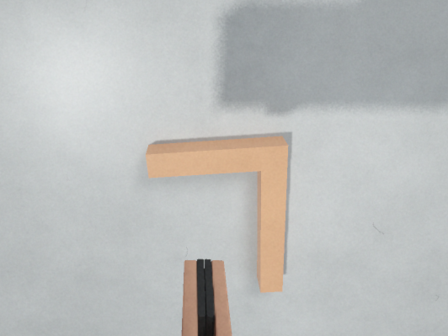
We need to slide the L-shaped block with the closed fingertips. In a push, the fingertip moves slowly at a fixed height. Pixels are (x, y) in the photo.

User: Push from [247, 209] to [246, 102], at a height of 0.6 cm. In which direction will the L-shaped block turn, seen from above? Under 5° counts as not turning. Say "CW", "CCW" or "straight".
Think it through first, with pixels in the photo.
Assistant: In the photo, it goes mostly up.
The center of mass is at [246, 197].
The push's line passes through the center of mass.
Pushing up, through the center of mass, slides it with almost no turn.
Answer: straight
